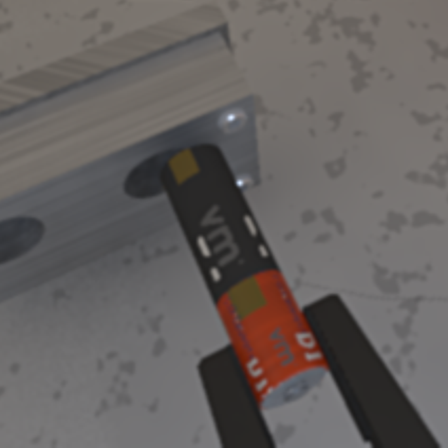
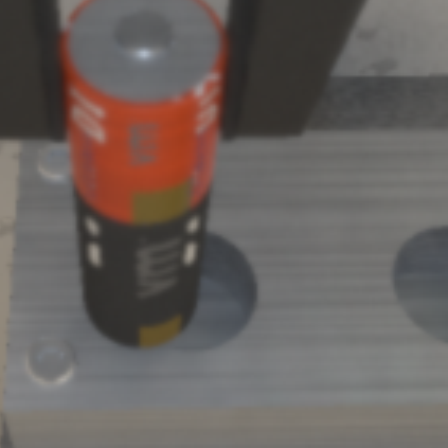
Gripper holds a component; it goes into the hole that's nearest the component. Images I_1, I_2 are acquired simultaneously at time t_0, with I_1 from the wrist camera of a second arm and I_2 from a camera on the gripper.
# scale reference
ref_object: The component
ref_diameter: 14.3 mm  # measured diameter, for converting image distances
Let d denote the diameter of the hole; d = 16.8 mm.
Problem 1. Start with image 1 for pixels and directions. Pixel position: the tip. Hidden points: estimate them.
(190, 164)
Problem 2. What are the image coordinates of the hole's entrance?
(160, 173)
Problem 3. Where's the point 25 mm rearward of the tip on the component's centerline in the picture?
(237, 266)
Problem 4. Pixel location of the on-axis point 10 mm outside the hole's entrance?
(177, 212)
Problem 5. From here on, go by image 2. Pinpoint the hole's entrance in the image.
(191, 287)
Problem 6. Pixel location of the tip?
(140, 294)
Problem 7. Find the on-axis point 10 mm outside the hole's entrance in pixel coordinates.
(195, 250)
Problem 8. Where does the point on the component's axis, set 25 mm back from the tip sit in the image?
(141, 191)
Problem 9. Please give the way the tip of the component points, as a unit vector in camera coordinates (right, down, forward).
[-0.01, 0.60, 0.80]
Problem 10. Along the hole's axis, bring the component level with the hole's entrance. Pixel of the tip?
(140, 299)
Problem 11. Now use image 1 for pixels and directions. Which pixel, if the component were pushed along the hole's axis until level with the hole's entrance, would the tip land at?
(187, 158)
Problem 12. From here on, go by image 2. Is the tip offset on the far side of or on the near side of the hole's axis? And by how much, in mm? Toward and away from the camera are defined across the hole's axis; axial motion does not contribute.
2 mm to the near side
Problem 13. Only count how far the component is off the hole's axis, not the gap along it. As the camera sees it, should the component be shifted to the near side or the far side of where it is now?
the far side
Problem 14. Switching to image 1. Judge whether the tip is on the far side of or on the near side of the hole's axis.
Near side
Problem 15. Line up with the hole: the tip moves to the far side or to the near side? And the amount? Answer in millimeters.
1 mm to the far side
